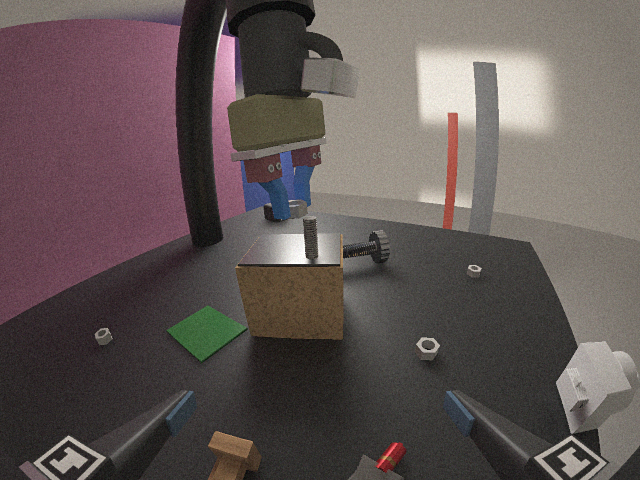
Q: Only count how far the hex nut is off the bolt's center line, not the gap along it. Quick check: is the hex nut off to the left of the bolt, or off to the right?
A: It's off to the left.
